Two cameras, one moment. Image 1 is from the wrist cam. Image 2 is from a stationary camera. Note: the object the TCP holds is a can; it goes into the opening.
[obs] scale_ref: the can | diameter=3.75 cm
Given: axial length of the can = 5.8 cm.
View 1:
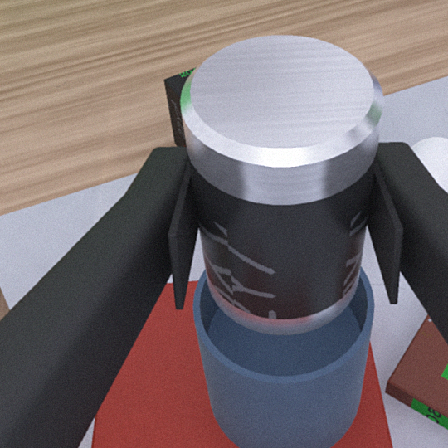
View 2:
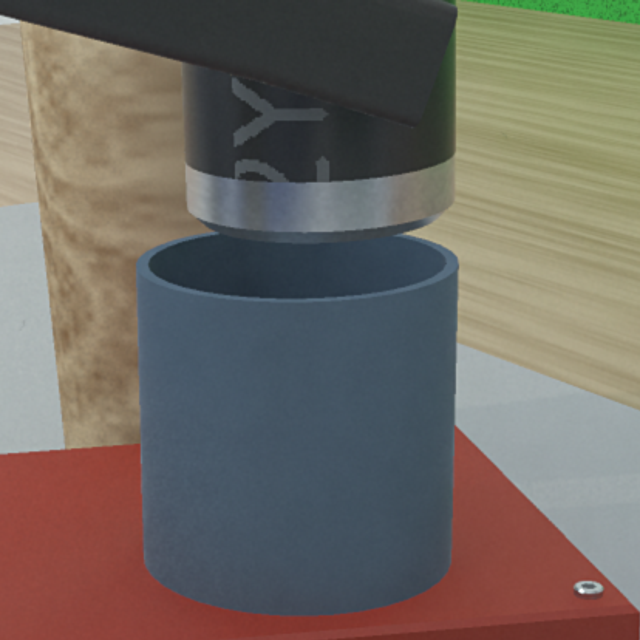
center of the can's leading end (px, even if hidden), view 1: x=282, y=272
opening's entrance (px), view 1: x=283, y=298
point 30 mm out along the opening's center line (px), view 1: x=282, y=219
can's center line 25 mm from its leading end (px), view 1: x=282, y=205
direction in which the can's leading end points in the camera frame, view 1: [0.00, 0.70, 0.72]
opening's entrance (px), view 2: x=296, y=260
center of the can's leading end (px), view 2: x=320, y=214
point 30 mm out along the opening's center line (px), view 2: x=295, y=48
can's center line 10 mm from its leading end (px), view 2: x=318, y=144
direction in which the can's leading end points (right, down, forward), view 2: [0.06, 0.95, 0.31]
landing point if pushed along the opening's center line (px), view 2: x=320, y=259
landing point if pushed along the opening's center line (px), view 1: x=283, y=287

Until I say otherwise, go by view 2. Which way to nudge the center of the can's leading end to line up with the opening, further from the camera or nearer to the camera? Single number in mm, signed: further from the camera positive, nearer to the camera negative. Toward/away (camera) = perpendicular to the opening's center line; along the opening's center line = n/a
-0.6

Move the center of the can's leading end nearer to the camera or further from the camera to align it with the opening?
nearer

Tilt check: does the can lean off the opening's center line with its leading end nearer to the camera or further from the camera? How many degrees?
1° further

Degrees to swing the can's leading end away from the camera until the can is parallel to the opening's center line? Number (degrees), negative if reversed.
-1

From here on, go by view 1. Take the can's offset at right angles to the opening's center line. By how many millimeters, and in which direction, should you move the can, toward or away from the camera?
3.5 mm toward the camera
